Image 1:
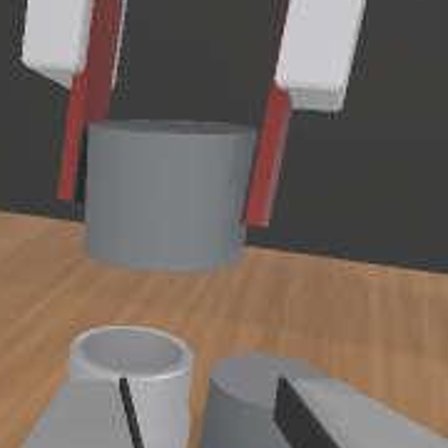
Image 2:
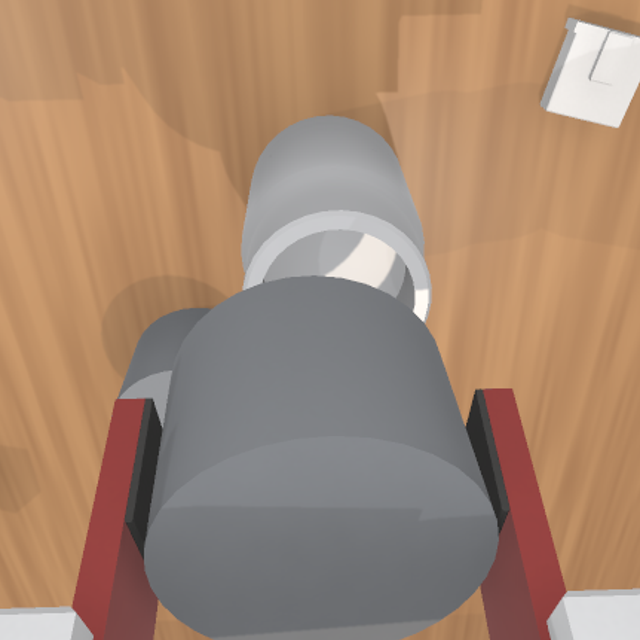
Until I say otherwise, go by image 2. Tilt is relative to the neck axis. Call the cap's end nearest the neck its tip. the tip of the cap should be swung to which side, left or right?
right
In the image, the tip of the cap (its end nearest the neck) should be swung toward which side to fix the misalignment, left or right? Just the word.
right
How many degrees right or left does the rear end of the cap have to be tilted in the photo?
2° left.
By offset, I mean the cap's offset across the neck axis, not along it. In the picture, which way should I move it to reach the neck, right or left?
right
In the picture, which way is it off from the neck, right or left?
left
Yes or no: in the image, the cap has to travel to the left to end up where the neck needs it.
No
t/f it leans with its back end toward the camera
false
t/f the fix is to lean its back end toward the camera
true
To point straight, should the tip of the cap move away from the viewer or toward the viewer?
away
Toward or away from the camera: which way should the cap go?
Away from the camera
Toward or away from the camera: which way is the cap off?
Toward the camera
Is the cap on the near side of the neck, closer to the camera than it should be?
Yes
